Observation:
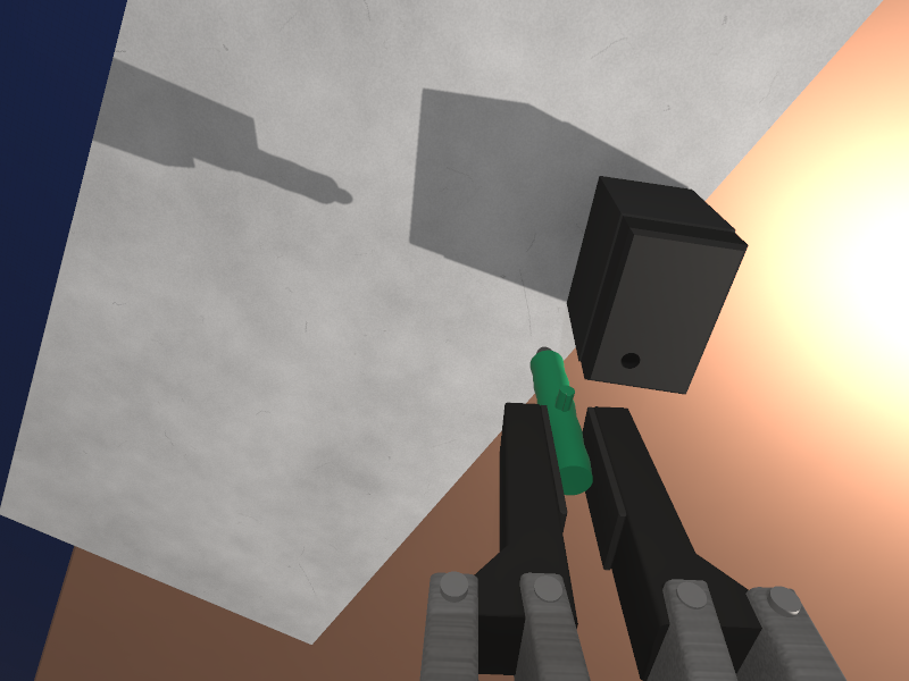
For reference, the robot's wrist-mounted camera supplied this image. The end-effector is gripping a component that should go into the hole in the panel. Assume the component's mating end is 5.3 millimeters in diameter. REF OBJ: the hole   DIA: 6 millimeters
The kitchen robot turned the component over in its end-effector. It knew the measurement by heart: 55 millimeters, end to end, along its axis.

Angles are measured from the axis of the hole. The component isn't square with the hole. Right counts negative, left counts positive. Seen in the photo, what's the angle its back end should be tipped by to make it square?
3°

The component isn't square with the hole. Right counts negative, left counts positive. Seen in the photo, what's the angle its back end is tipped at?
-3°

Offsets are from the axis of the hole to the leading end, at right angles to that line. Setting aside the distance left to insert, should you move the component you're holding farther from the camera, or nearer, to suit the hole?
Farther

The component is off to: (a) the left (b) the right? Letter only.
a

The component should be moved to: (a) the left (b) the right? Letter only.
b

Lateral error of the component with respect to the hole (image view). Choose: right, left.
Left

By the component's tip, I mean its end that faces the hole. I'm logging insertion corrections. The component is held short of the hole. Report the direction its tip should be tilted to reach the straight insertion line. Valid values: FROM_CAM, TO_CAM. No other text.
FROM_CAM

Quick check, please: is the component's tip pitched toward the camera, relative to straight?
Yes
